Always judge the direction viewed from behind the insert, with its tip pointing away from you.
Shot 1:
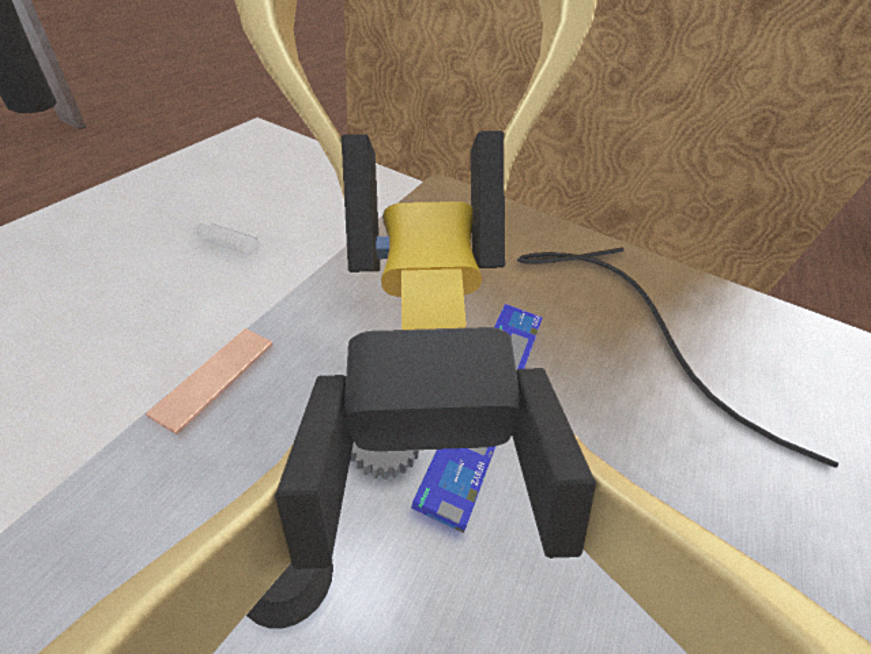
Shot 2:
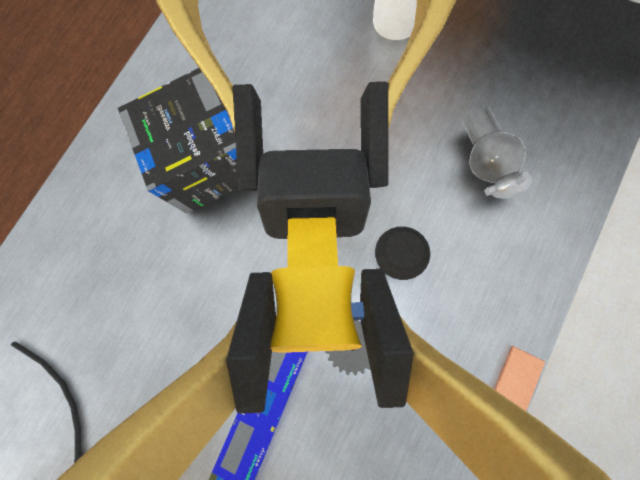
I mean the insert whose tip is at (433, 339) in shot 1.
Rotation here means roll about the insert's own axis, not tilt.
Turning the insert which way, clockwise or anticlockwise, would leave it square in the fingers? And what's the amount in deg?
0 degrees

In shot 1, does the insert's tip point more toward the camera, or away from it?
Toward
